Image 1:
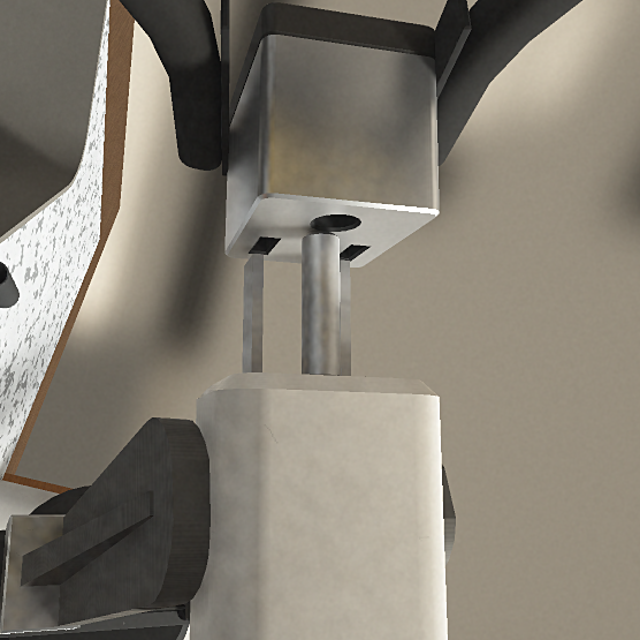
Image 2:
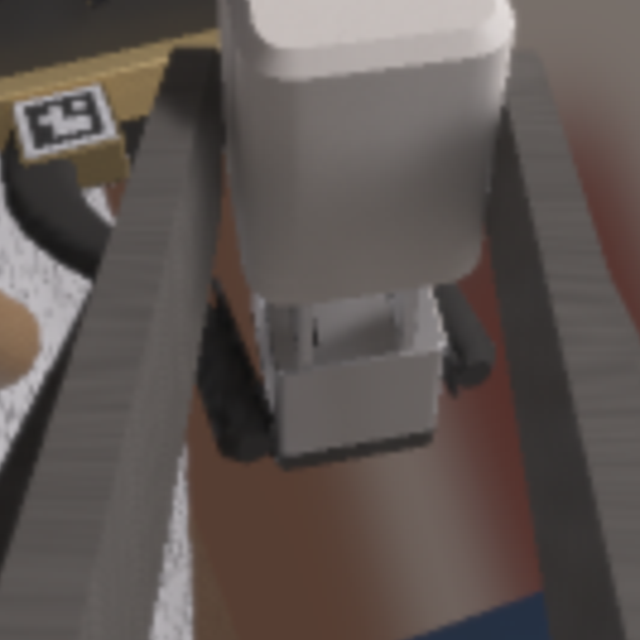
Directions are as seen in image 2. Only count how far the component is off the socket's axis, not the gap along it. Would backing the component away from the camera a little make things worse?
No
